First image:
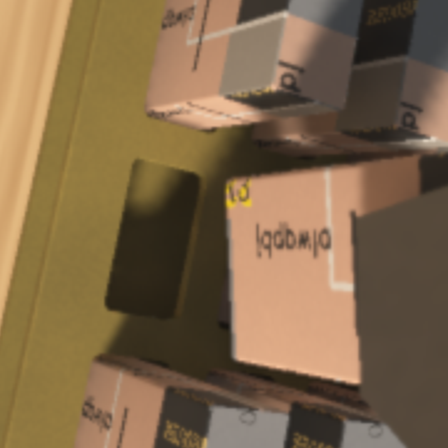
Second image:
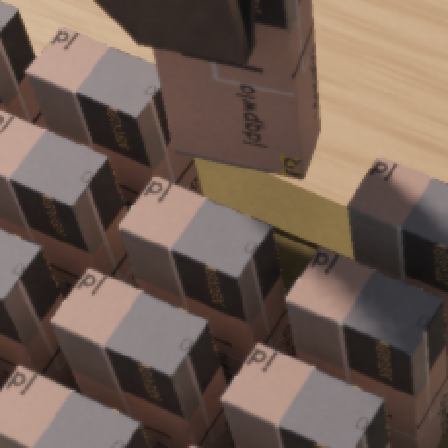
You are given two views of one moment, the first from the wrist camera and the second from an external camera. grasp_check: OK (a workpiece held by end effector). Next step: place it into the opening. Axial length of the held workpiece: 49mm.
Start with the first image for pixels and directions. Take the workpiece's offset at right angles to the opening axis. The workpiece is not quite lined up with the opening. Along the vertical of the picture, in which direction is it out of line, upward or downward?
Downward
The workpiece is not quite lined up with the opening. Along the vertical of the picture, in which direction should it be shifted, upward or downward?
Upward
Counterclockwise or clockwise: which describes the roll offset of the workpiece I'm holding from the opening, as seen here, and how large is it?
Counterclockwise, 13°.
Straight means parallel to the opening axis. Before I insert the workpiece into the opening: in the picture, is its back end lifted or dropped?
Lifted
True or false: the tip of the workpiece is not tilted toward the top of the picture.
True
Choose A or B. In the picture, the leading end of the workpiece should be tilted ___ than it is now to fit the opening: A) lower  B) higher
B
